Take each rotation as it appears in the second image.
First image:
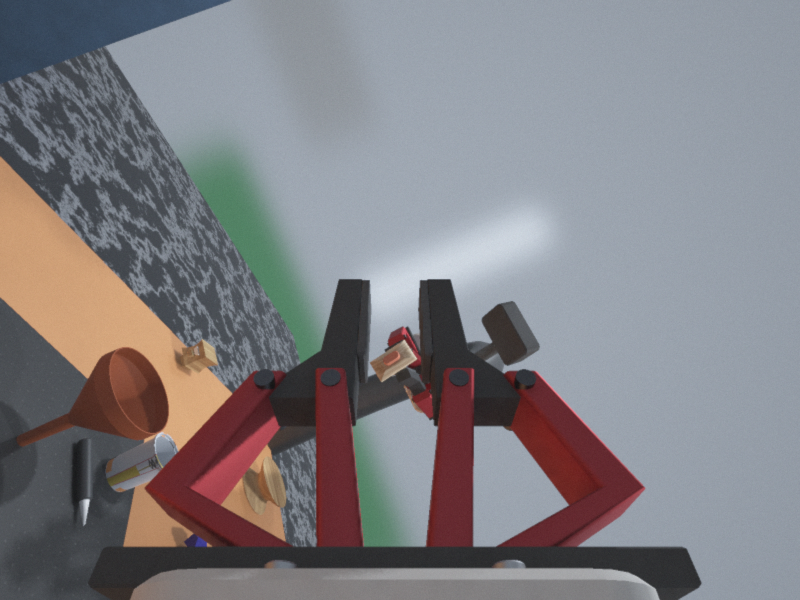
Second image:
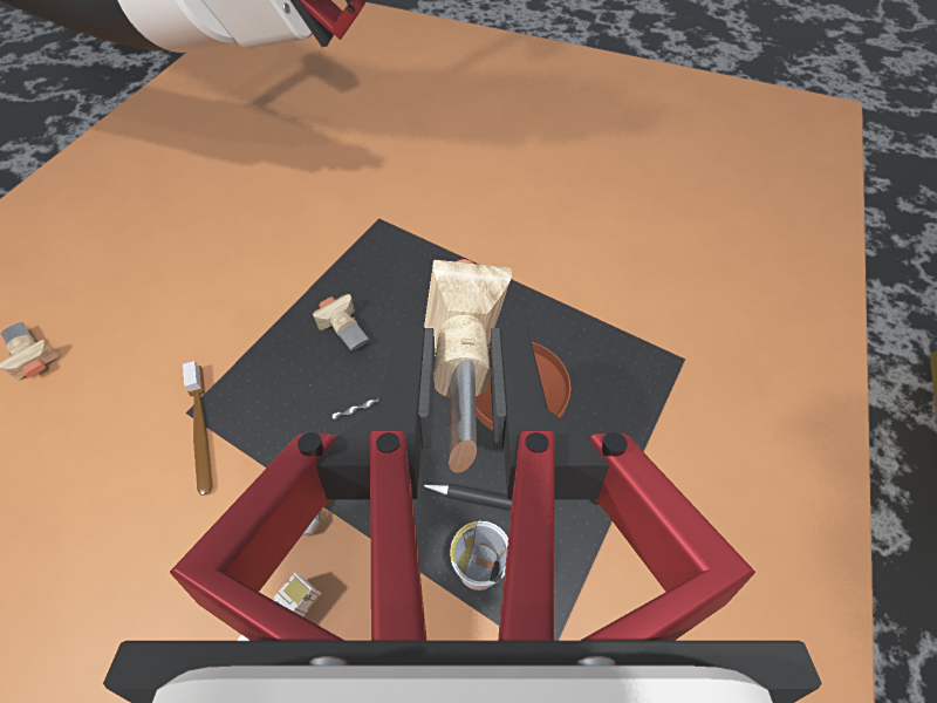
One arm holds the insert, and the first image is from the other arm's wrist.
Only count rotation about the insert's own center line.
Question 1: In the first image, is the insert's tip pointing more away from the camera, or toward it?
Toward
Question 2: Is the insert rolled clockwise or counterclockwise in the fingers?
Clockwise
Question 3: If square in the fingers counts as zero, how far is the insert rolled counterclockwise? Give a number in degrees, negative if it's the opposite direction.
-9
